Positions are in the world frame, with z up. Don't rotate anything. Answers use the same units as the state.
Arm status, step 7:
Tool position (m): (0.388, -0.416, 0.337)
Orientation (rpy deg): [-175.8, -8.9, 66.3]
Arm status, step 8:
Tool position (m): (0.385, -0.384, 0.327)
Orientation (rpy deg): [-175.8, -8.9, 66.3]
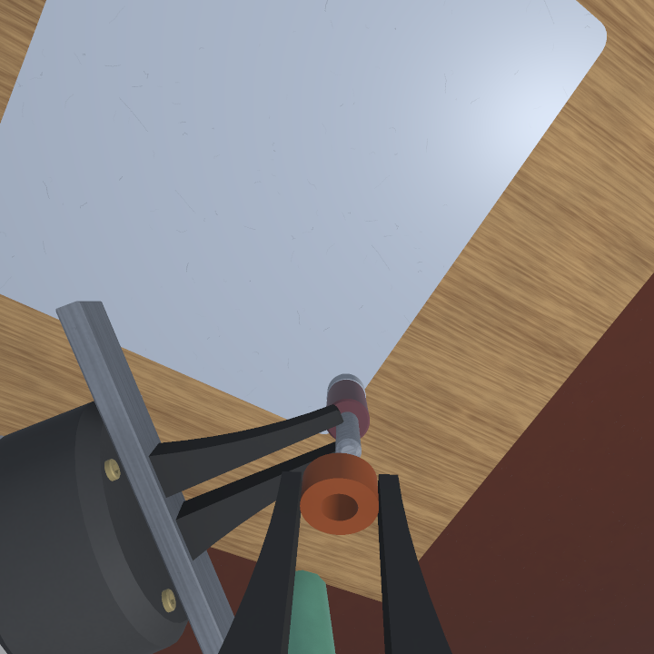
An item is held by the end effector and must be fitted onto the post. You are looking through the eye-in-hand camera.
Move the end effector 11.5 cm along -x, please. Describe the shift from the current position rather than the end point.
(-0.115, 0.000, 0.000)
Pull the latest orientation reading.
[-175.8, -8.9, 66.3]
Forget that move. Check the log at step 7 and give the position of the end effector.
(0.388, -0.416, 0.337)
